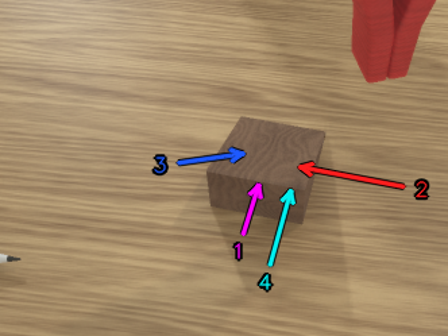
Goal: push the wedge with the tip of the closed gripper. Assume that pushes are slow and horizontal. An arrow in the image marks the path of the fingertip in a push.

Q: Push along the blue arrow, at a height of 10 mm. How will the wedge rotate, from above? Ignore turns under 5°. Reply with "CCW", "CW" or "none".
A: CW
